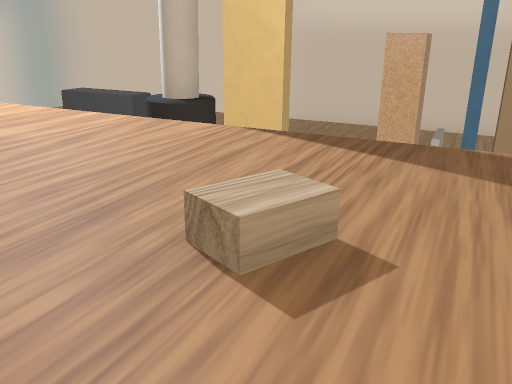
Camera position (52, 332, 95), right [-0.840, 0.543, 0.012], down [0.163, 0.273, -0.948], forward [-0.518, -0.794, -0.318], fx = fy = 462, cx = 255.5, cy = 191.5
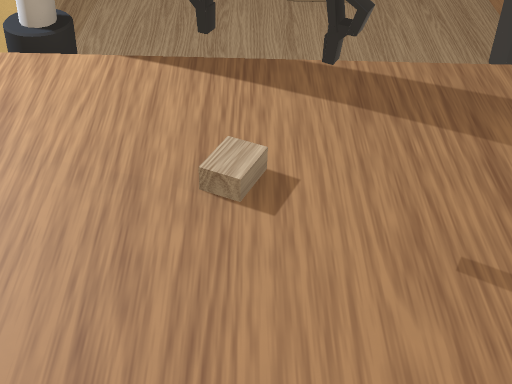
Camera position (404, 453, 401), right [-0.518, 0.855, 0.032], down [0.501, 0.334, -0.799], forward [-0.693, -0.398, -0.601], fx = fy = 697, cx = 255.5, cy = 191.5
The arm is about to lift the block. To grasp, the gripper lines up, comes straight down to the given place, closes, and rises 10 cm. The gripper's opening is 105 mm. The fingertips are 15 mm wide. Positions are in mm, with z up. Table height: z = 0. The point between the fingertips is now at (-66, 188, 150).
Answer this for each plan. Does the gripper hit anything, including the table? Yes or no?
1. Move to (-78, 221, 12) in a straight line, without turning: Yes
